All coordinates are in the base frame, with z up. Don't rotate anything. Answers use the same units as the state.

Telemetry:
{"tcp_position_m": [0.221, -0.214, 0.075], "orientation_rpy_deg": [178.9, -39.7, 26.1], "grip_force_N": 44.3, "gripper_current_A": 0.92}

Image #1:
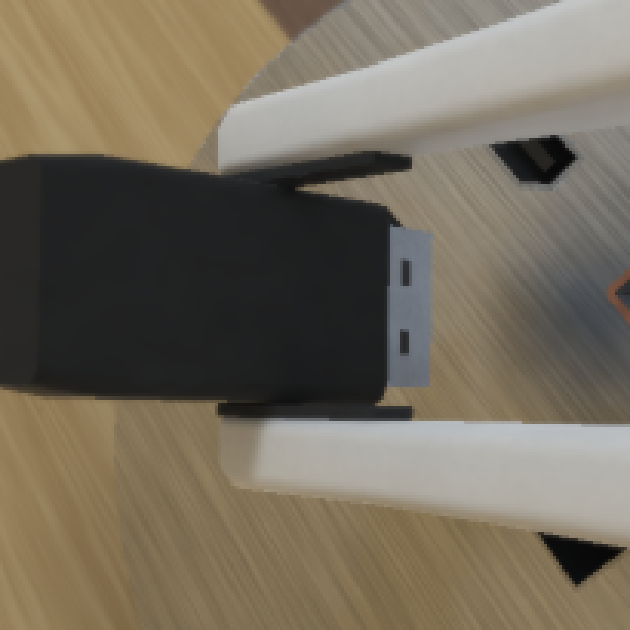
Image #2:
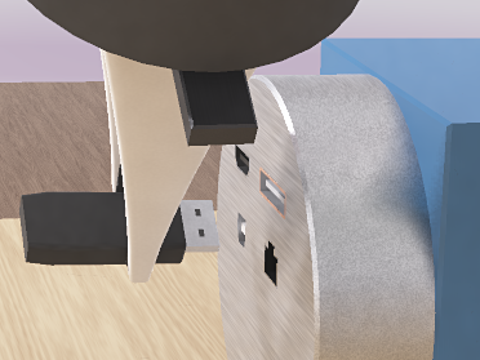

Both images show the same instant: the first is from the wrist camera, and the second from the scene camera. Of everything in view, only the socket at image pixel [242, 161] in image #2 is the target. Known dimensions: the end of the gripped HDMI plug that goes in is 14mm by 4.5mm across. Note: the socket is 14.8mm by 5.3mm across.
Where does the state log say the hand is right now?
[0.221, -0.214, 0.075]
